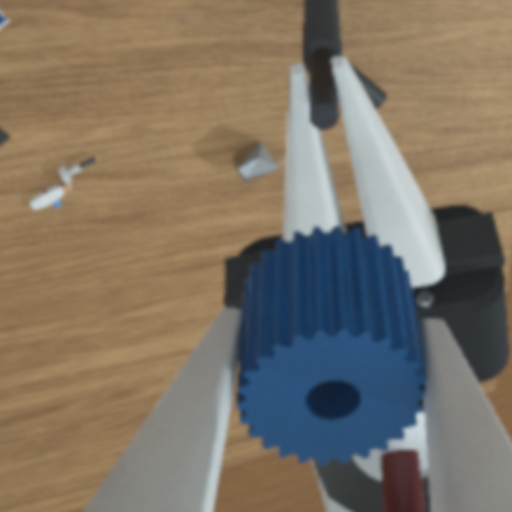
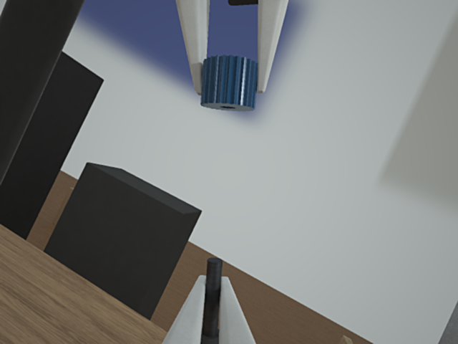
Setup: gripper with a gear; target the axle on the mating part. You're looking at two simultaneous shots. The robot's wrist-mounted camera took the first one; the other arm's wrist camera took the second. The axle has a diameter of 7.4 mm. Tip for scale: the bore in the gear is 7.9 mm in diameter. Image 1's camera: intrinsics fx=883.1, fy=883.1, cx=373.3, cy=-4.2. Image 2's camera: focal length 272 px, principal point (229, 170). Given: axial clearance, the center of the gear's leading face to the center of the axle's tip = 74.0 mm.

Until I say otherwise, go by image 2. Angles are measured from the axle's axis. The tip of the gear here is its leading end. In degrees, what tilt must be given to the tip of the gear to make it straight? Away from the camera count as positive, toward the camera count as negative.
-6°
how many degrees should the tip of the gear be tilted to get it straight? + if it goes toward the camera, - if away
+6°
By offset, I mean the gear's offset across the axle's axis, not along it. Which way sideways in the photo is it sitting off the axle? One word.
right
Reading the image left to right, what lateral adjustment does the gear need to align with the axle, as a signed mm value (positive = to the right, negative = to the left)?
-0.8 mm
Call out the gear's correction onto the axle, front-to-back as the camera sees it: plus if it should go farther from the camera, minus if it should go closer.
-6.9 mm
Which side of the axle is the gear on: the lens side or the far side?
the far side
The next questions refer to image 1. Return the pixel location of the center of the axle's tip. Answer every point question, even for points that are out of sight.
(324, 116)
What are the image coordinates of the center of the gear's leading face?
(327, 291)
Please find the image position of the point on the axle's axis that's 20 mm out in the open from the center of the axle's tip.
(325, 158)
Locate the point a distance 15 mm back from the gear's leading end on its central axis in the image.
(331, 365)
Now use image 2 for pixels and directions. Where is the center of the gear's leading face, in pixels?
(227, 107)
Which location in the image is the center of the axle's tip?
(215, 260)
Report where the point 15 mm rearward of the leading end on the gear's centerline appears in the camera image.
(230, 76)
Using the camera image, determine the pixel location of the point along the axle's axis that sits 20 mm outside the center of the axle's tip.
(218, 217)
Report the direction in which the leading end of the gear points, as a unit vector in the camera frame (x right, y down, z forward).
[-0.08, 0.99, 0.10]
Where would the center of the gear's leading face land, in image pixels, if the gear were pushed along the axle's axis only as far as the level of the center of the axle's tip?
(216, 255)
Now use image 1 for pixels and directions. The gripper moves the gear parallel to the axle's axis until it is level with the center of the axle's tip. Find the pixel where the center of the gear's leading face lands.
(322, 91)
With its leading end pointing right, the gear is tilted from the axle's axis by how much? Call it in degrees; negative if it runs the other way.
-1
